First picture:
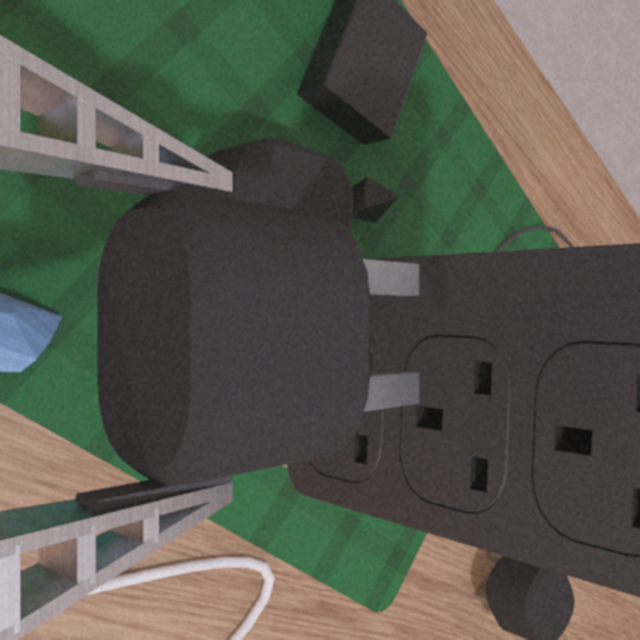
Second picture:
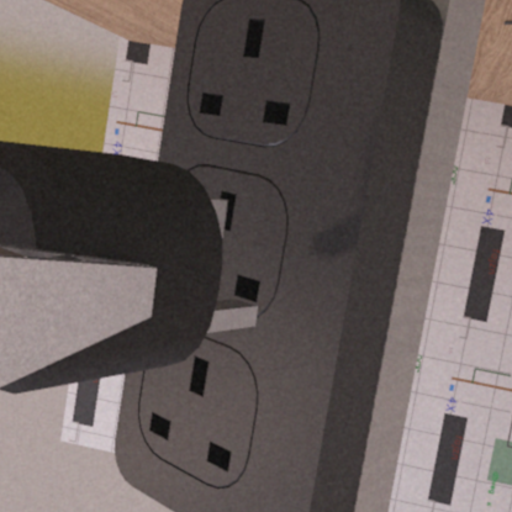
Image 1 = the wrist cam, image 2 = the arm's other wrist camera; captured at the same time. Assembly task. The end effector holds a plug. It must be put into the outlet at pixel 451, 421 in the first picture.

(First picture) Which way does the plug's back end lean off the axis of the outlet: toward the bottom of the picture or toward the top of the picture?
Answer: Down

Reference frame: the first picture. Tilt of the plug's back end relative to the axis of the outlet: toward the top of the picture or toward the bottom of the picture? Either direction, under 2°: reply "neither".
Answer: Down

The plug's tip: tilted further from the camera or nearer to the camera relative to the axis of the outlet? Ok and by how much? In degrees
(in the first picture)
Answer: Further, 1.7°

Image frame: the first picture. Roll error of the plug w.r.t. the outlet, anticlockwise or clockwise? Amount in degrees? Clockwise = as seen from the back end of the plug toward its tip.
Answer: Anticlockwise, 1.1°

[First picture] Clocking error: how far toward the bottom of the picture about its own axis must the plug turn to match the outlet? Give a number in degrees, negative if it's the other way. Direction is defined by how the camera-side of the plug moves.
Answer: 1.1
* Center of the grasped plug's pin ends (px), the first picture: (382, 333)
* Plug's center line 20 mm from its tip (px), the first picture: (301, 335)
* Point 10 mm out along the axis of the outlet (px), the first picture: (420, 424)
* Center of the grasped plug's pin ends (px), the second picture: (215, 254)
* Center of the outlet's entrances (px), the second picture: (221, 240)
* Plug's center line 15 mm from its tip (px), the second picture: (154, 256)
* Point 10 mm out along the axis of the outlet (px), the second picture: (190, 239)
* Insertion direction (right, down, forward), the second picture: [0.54, 0.03, 0.84]
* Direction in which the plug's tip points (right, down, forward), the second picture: [0.58, 0.00, 0.82]
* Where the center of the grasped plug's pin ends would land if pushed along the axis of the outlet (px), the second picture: (283, 255)
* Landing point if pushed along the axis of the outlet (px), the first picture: (452, 335)

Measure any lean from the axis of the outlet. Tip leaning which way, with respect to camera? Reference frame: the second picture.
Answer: Toward the camera.

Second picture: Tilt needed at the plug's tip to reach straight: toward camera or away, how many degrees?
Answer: Away, 2.8°
